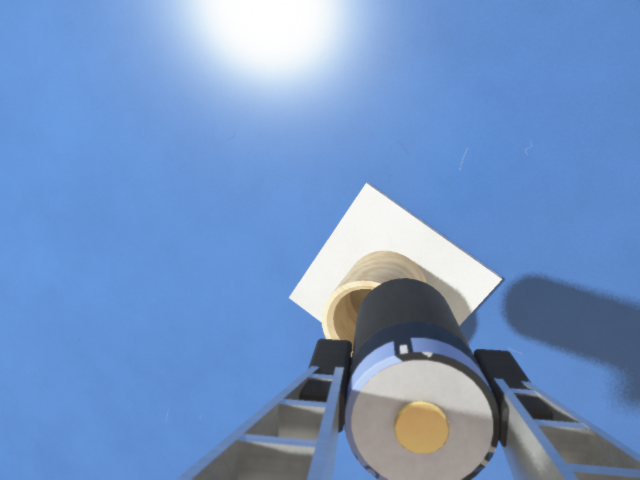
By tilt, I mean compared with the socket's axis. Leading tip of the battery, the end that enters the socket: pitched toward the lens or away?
Away
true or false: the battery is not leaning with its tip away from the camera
false
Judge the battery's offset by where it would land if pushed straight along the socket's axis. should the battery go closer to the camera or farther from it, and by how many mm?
farther from the camera, 26.1 mm
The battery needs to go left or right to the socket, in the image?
Left
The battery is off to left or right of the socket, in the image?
Right
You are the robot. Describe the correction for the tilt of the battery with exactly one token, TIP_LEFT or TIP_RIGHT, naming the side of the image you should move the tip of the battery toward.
TIP_RIGHT
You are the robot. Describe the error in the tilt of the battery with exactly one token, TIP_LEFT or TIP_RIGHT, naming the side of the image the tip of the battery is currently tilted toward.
TIP_LEFT
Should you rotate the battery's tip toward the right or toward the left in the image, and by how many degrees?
Toward the right, 8°
